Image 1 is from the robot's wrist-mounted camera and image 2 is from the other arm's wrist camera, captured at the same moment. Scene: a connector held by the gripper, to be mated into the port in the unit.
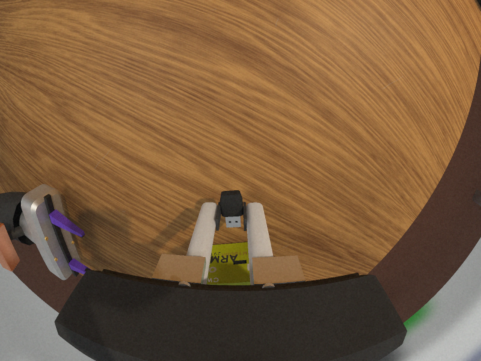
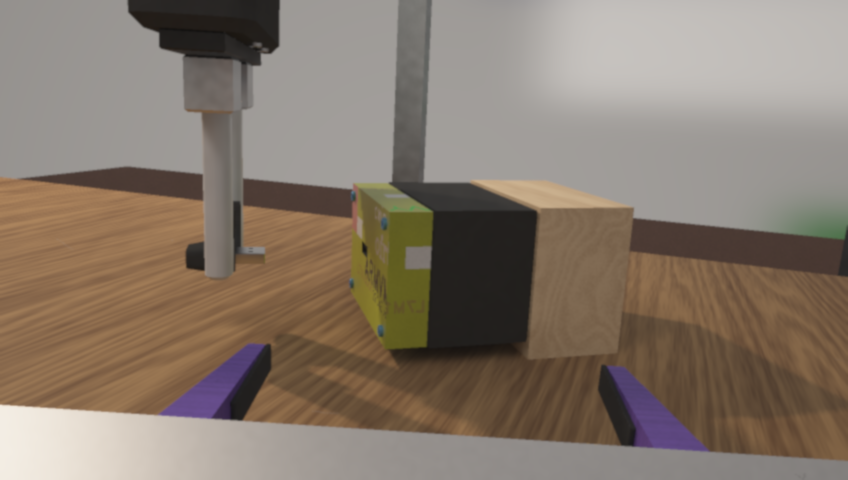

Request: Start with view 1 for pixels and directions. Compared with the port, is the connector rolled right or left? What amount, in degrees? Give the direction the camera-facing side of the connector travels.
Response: 0°
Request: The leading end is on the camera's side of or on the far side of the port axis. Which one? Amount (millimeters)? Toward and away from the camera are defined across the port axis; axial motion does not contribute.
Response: Far side, 2 mm
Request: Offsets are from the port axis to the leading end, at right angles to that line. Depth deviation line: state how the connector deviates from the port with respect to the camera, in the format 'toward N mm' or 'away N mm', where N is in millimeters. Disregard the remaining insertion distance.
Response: away 2 mm
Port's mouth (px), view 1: [240, 262]
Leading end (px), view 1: [233, 225]
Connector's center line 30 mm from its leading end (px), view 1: [230, 193]
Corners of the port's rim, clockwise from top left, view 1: [233, 260], [246, 259], [246, 263], [233, 264]
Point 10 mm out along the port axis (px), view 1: [238, 254]
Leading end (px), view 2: [264, 255]
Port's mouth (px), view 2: [364, 249]
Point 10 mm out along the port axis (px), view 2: [341, 249]
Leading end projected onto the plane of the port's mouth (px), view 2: [364, 252]
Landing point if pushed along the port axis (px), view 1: [239, 261]
